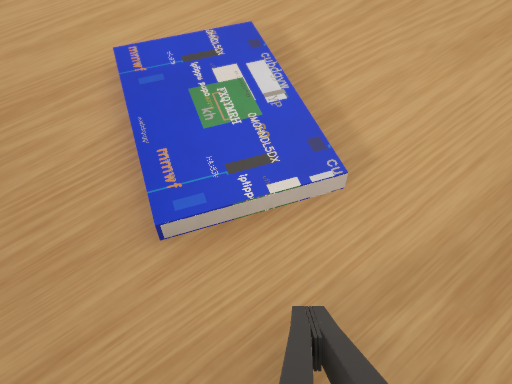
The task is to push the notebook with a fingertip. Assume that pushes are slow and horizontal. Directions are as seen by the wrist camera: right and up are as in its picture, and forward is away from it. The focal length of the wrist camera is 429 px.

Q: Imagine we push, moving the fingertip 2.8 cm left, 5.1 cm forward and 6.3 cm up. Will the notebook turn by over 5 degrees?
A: No.

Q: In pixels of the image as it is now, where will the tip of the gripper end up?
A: (236, 157)

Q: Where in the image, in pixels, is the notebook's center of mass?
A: (214, 109)
